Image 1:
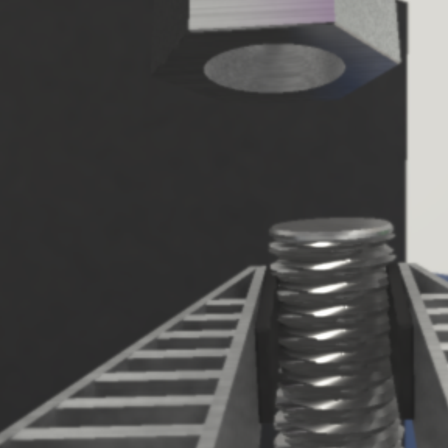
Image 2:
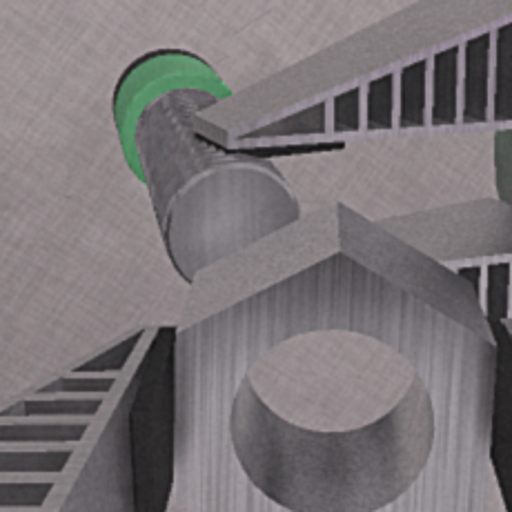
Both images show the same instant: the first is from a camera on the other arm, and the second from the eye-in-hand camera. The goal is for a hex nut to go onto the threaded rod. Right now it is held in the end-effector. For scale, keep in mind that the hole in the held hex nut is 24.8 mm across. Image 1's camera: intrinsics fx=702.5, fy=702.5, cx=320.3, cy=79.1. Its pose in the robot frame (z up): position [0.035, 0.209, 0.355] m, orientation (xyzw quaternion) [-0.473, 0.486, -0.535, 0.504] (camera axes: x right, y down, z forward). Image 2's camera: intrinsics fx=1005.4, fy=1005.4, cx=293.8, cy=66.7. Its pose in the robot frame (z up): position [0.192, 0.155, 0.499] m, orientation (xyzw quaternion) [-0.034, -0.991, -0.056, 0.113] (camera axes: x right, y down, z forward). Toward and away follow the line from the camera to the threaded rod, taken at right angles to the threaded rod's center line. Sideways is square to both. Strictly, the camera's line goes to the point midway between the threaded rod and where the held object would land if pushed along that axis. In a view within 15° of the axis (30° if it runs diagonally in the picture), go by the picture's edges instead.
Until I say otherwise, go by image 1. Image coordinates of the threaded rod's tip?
(330, 224)
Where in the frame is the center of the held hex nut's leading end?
(275, 70)
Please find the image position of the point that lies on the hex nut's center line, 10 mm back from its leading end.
(273, 18)
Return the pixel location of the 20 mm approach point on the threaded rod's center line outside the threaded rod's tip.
(326, 116)
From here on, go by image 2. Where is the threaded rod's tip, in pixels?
(235, 231)
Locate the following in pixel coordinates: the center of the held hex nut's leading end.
(330, 351)
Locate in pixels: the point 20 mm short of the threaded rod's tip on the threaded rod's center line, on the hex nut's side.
(257, 275)
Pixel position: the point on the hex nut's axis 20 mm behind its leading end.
(332, 424)
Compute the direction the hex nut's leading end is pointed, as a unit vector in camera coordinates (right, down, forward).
[0.02, -0.17, 0.99]
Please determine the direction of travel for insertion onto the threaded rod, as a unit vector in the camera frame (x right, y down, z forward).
[-0.22, -0.16, 0.96]
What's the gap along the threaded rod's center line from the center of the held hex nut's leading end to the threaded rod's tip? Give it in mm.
28.2 mm
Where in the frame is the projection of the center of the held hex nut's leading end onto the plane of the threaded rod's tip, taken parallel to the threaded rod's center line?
(287, 279)
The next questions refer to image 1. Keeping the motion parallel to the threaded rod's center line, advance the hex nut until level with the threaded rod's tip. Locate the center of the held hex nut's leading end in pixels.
(280, 232)
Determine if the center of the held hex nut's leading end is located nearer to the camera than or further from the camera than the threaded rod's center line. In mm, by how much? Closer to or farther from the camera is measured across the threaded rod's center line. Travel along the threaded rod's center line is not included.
nearer, 8.6 mm
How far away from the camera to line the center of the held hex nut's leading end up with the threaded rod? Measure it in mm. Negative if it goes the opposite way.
8.6
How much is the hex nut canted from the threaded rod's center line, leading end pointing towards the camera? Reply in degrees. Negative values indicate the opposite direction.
14
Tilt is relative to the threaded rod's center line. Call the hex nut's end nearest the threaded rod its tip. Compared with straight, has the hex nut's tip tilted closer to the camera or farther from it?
Closer to the camera.
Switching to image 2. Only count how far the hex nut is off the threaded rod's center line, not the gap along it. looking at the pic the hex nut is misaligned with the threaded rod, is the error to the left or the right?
to the right
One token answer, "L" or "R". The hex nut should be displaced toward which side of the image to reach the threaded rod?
L
